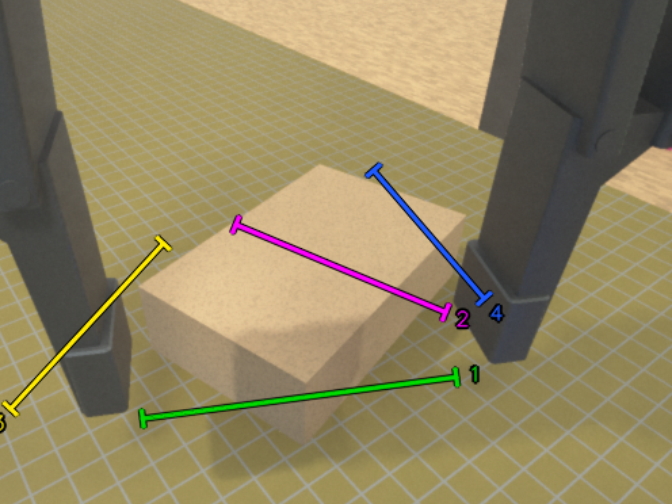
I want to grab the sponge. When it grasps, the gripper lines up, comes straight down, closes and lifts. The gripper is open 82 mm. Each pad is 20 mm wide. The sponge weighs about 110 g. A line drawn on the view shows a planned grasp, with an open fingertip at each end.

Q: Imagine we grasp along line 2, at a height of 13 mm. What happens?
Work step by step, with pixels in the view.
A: Open fingertips: [235, 224] and [445, 312]
Way in: clear.
The fingers overlap it by 12 mm from their tips.
Width at the pads: 59 mm
Once gripped, the pads press on it head-on.
Weight: about 110 g
Center of mass: [313, 279], 10 mm horizontally from the middle of where it's gripped
The pads can hold that.
Answer: It's held firmly, and lifts cleanly.
